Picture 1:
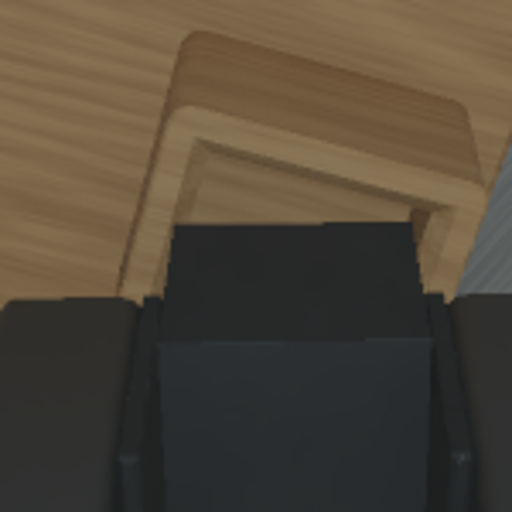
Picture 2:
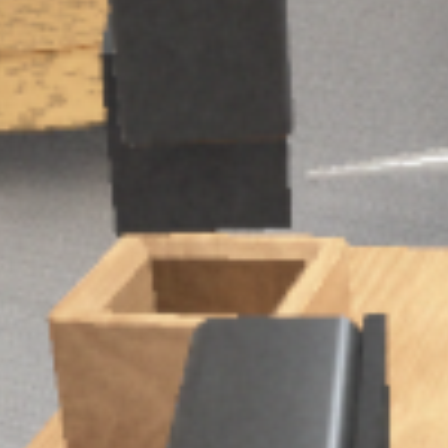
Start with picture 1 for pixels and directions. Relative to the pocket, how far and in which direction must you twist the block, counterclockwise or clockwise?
Twist it 16.6° clockwise.
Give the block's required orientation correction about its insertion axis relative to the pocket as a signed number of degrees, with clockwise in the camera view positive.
16.6°
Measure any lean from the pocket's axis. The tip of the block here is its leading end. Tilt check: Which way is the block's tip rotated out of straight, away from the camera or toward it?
The tip is rotated 1.6° away from the camera.
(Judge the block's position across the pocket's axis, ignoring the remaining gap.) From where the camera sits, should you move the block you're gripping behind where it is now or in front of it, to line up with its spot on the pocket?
Behind
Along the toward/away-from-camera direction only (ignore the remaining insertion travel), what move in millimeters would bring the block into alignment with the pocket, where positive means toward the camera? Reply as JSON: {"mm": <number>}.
{"mm": -1.3}
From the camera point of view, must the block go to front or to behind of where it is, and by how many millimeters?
To behind, 1.3 mm
